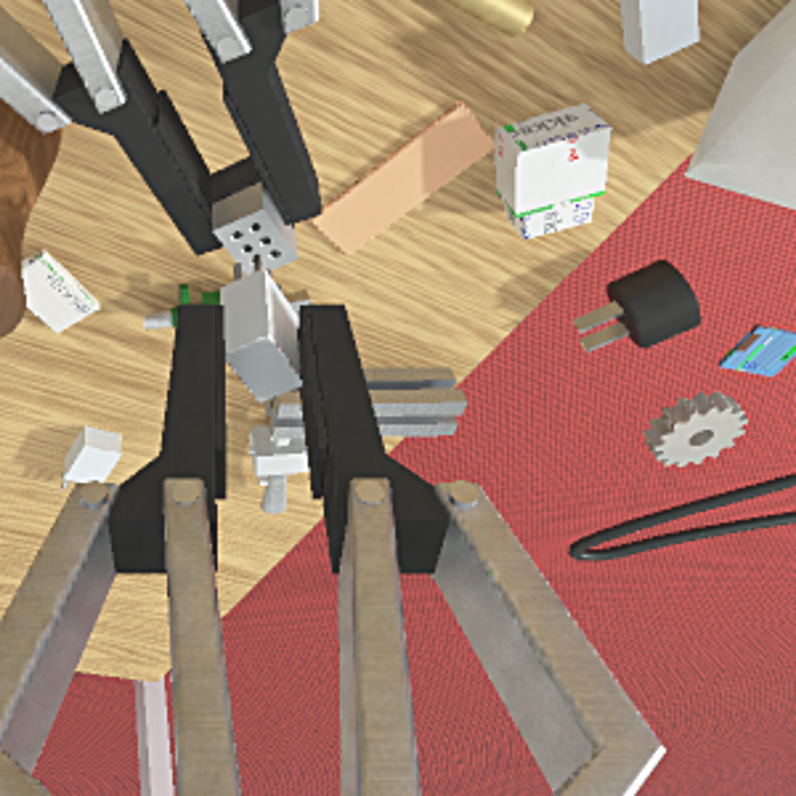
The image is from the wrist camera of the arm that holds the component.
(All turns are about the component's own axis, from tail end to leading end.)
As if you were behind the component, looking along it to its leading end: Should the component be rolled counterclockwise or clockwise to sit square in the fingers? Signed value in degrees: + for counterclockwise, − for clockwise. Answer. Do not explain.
-30
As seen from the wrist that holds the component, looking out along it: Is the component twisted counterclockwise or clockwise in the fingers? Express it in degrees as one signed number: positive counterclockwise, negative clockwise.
30
